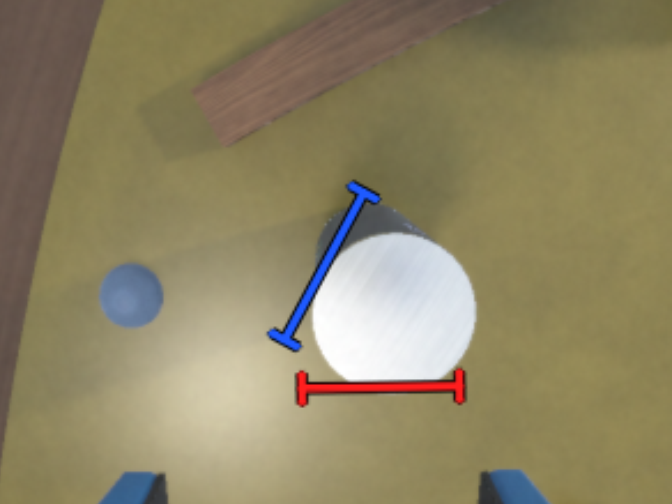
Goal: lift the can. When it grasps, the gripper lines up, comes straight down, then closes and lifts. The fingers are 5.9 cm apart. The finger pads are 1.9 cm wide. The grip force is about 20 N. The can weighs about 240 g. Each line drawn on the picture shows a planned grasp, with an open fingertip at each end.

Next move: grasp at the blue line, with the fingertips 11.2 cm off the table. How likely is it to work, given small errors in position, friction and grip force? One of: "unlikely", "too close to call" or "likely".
unlikely
